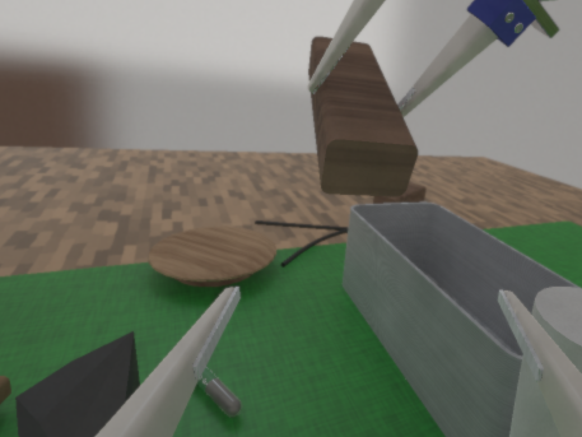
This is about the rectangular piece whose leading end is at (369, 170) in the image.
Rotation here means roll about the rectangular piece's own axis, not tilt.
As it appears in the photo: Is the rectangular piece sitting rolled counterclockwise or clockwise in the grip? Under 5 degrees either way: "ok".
counterclockwise

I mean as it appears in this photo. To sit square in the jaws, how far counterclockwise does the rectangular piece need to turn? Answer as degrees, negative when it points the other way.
-28.4
